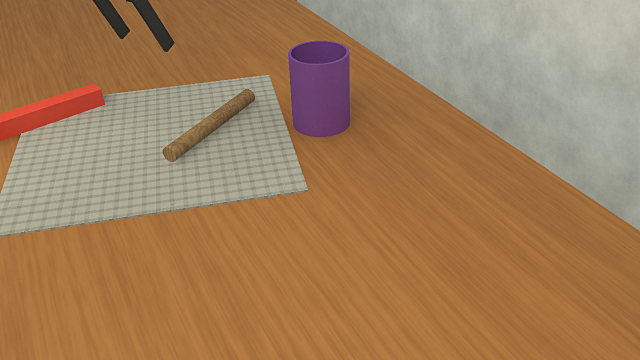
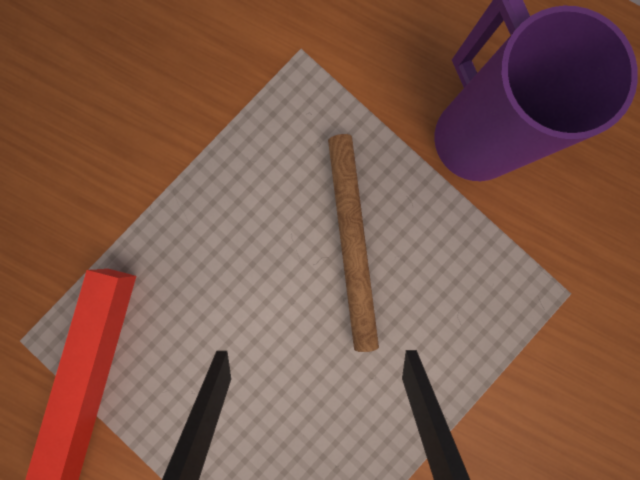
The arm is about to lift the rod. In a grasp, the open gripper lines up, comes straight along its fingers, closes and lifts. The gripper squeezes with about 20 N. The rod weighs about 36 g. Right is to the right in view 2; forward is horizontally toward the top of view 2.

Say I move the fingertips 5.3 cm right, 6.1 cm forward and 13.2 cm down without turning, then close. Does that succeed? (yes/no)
yes

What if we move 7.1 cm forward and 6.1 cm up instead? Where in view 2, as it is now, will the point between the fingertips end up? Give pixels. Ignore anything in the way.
(316, 149)

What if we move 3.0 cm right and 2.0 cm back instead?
(387, 409)

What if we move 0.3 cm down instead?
(316, 361)

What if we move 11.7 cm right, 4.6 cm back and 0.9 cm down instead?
(577, 460)
